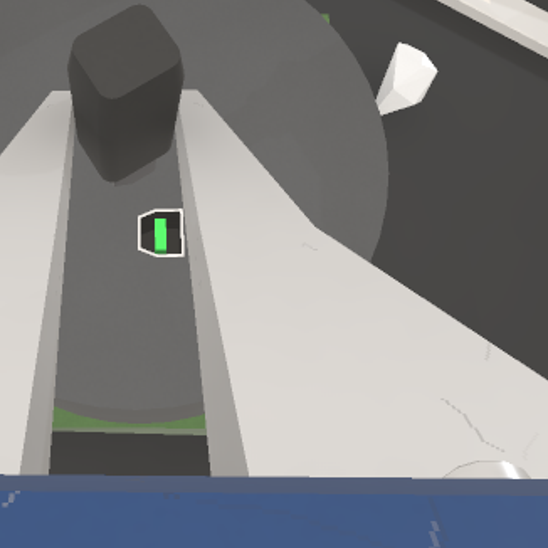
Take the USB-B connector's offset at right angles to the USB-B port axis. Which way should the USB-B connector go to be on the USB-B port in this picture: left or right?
right

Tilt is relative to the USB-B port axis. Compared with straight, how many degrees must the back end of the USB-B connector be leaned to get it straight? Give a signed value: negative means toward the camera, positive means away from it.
+4°

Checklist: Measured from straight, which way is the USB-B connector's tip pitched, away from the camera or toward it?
The tip is pitched 4° away from the camera.

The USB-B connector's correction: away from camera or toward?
Toward the camera.

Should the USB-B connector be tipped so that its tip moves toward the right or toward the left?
Its tip should move toward the right.

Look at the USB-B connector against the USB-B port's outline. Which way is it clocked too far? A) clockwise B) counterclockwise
B
